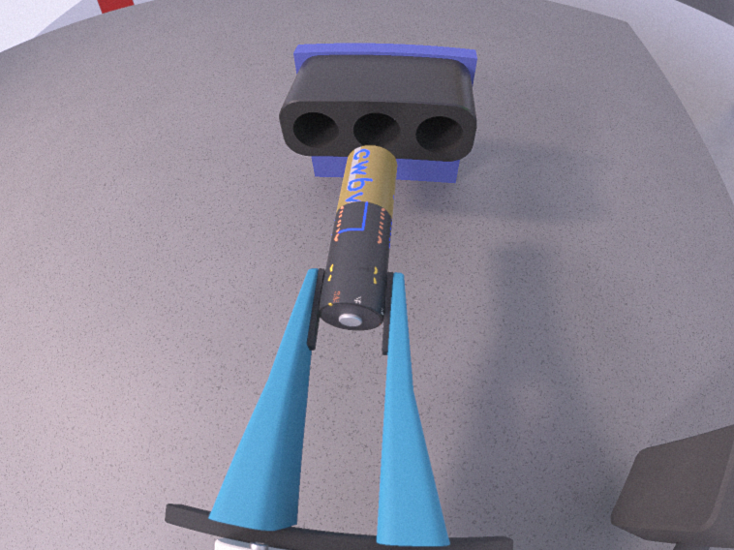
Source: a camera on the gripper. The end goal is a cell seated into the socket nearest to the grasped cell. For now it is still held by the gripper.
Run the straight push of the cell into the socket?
Yes. It's lined up and straight, so slide it straight in.
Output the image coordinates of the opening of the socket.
(377,131)
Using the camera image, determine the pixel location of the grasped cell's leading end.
(372,163)
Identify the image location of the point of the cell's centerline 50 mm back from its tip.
(357,265)
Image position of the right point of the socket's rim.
(400,135)
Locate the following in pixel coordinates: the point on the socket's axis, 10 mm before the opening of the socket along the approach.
(374,145)
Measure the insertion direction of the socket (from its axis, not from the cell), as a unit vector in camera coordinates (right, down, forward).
[0.04, -0.86, 0.50]
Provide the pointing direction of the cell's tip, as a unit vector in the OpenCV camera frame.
[0.05, -0.86, 0.50]
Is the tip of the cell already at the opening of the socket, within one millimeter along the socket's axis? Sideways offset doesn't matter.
no
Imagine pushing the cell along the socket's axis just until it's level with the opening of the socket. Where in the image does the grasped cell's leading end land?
(377,131)
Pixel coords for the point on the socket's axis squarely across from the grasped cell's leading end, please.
(372,164)
